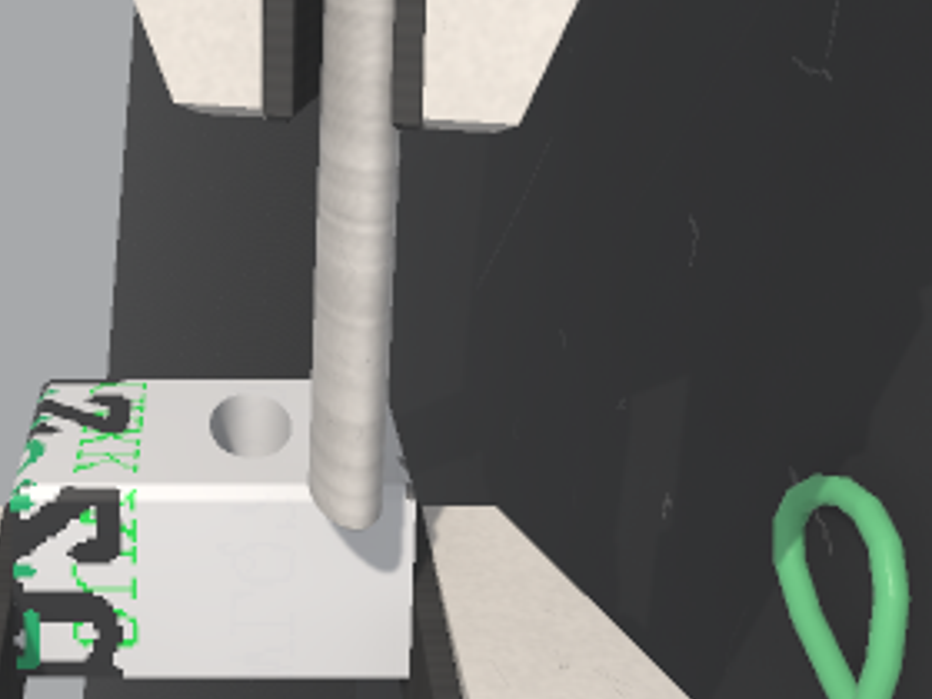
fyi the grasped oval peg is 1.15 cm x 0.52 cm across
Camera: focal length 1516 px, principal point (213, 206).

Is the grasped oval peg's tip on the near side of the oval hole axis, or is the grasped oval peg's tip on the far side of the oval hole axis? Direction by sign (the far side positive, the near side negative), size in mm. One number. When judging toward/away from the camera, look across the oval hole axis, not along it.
-13.3

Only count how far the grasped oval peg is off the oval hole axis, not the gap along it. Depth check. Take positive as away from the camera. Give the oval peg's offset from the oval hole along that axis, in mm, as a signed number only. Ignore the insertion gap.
-13.3

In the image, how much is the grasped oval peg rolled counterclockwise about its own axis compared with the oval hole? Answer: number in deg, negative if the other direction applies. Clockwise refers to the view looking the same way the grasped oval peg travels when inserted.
5

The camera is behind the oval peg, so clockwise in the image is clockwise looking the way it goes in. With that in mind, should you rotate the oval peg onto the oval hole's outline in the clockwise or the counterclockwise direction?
Rotate it in the clockwise direction.

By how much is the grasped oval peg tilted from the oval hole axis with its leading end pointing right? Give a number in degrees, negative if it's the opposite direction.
-1

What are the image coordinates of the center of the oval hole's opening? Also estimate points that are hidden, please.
(250, 424)

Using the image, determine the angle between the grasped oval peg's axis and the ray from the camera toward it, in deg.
64

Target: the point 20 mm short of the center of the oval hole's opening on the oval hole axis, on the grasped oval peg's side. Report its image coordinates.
(252, 191)

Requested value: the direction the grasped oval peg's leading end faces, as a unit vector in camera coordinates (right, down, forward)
[-0.01, 0.96, 0.27]

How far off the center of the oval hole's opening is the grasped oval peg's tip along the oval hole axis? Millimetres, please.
0.2 mm

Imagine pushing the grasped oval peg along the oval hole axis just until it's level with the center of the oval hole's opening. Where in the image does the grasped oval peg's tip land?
(344, 499)

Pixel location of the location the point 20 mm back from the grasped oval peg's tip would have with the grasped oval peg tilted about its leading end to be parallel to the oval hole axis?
(351, 239)

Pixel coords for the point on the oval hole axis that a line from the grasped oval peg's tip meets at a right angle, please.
(250, 422)
